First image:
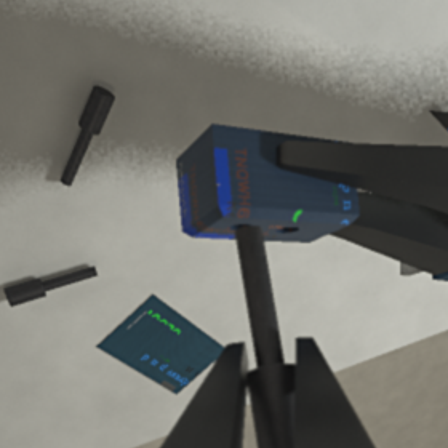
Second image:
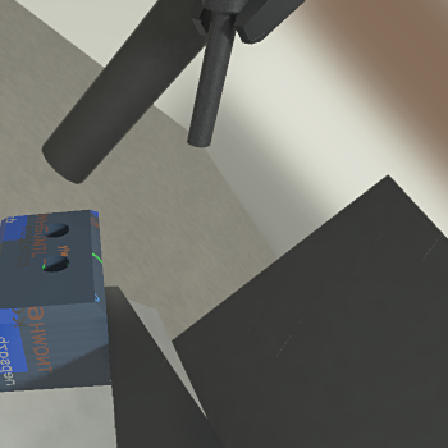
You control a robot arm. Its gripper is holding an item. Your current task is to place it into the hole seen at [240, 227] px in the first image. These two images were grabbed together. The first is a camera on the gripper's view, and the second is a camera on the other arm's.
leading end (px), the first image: [248, 230]
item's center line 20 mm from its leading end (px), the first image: [262, 315]
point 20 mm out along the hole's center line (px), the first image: [246, 295]
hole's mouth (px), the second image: [55, 230]
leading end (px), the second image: [198, 142]
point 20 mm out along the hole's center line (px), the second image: [46, 159]
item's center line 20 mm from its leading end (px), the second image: [215, 64]
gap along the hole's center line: 0.0124 m
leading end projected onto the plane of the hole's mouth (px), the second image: [196, 184]
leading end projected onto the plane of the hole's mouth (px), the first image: [243, 177]
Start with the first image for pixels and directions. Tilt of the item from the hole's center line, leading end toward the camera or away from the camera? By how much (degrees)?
7 deg away
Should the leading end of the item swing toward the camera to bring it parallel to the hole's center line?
yes
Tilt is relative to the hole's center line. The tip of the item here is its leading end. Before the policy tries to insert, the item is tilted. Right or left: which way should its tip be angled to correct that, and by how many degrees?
Right, 4 degrees
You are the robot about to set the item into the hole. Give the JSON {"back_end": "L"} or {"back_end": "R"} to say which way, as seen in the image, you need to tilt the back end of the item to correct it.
{"back_end": "L"}
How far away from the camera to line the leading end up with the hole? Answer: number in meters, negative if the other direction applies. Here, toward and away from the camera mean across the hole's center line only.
0.0445
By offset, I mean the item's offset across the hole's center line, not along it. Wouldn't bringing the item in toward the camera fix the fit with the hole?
No
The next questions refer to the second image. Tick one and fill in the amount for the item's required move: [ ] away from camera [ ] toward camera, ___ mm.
Toward camera, 21.3 mm
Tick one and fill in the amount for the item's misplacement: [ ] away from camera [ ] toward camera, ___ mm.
Away from camera, 21.3 mm
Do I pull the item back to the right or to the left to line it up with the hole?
left
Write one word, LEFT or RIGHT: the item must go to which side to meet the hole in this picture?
LEFT
